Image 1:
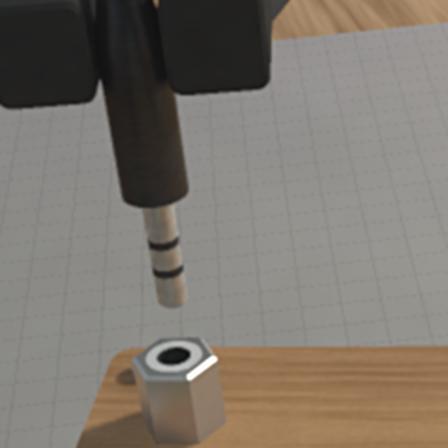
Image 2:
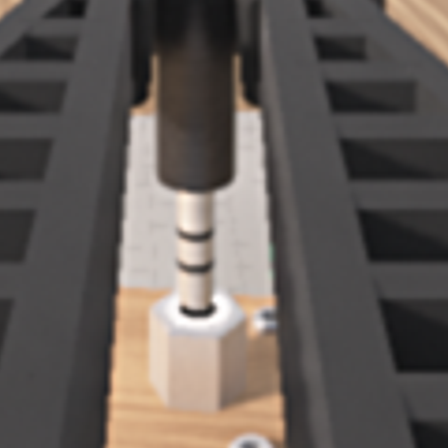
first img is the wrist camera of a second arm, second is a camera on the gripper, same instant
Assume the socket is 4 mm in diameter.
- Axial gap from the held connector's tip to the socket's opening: 4 mm
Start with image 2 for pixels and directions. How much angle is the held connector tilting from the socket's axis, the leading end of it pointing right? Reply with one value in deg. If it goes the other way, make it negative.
0
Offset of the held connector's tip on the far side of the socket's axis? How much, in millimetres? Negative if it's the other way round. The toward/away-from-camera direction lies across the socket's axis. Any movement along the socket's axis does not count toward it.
-5
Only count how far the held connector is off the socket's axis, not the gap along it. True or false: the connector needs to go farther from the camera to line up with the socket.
True
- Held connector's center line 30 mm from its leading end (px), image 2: (195, 15)
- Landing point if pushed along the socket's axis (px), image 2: (195, 337)
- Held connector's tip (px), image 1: (173, 303)
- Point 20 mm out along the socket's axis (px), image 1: (147, 197)
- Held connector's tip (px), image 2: (195, 301)
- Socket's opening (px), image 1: (173, 356)
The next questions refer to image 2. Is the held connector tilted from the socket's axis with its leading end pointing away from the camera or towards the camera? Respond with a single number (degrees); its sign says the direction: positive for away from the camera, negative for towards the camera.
0
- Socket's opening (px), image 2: (198, 308)
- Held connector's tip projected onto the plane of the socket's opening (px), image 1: (178, 333)
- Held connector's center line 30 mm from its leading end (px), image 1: (132, 50)
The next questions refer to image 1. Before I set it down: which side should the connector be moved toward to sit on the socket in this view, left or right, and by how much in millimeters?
Left, 1 millimeter
